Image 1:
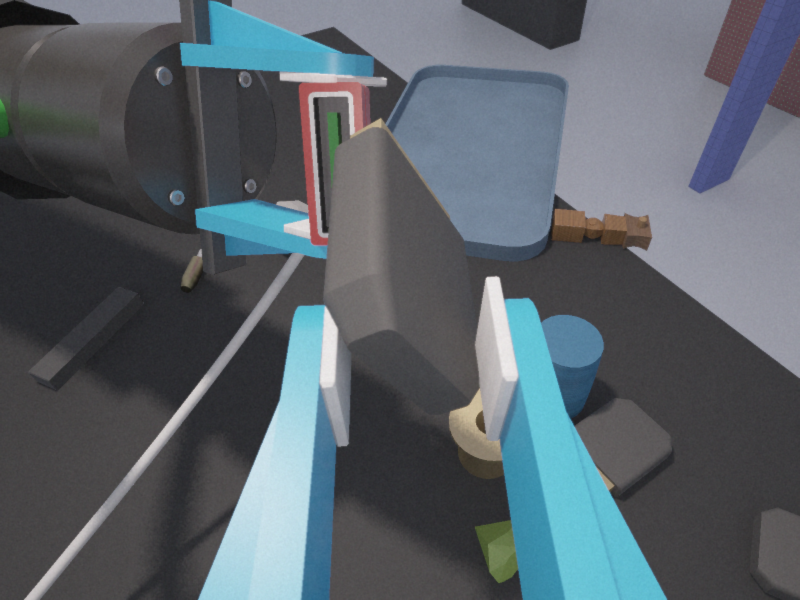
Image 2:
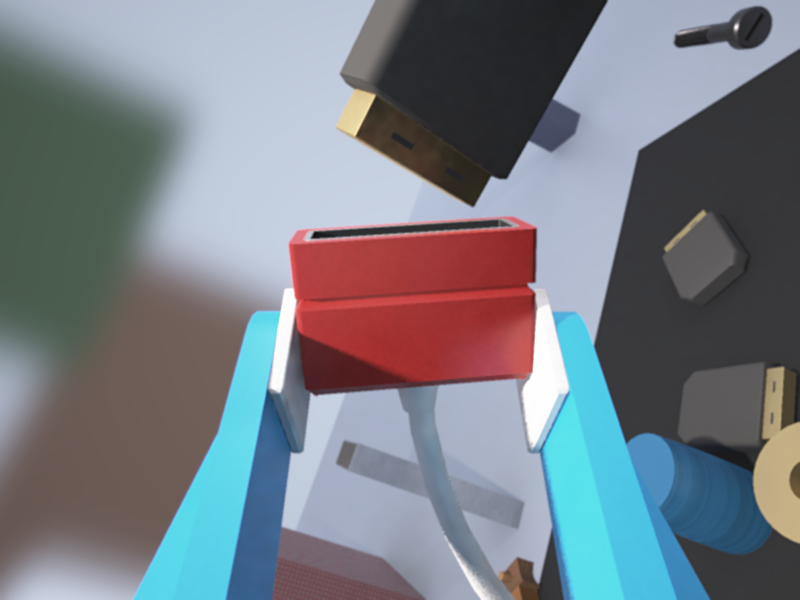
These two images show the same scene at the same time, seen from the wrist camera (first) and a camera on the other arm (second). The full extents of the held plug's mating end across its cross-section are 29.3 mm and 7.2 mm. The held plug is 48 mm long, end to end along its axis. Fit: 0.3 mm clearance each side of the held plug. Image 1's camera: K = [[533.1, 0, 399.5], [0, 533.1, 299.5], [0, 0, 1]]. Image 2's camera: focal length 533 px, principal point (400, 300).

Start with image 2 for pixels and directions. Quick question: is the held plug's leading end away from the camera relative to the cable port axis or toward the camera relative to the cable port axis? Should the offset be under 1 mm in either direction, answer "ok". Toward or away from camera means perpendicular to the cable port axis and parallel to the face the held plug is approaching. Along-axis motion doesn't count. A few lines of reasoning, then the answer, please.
Tip at (409, 171), cable port at (410, 229)
Gap along the axis ≈ 7.8 mm
Pushed straight in, it lands at (411, 215)
Its miss has a component of 13.6 px away from the camera
Scale that way ≈ 0.87 px/mm
Offset = 13.6 / 0.87 = 15.6 mm
Answer: Away
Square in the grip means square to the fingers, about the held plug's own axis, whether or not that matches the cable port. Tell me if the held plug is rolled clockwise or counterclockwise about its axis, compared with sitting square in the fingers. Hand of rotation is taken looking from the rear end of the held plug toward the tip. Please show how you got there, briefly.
Across its tip, its midline runs from (344, 132) to (462, 202)
Square in the fingers, that would run from (334, 129) to (479, 210)
So it's rolled about 30° counterclockwise
Answer: Counterclockwise
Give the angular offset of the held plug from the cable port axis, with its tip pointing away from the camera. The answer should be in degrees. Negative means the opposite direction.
-6
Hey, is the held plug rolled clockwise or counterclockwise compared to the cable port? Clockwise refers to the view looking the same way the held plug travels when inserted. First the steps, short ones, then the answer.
Across its tip, its midline runs from (344, 132) to (462, 202)
Matched to the cable port, that would run from (334, 129) to (479, 210)
So it's rolled about 30° counterclockwise
Answer: Counterclockwise
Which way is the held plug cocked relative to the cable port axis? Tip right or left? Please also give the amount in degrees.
31° left
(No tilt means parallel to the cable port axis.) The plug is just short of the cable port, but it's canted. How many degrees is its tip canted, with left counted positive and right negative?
+31°
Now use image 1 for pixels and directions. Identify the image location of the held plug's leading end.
(403, 178)
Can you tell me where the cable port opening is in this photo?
(334, 167)
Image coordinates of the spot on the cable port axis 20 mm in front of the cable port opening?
(320, 178)
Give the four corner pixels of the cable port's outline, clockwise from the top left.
(312, 97), (348, 96), (355, 232), (322, 233)
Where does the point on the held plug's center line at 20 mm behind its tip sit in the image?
(407, 246)
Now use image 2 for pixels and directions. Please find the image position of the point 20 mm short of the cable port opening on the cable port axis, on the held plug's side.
(403, 88)
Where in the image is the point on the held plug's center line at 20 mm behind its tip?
(465, 64)
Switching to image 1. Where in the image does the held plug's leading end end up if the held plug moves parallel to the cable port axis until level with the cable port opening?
(404, 174)
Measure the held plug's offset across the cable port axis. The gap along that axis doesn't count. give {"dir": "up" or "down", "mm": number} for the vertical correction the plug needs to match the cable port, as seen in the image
{"dir": "up", "mm": 1.4}
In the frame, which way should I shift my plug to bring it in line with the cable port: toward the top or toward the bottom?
top
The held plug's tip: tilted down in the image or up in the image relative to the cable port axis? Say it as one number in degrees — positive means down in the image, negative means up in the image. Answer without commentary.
-32
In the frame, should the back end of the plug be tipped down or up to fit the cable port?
up
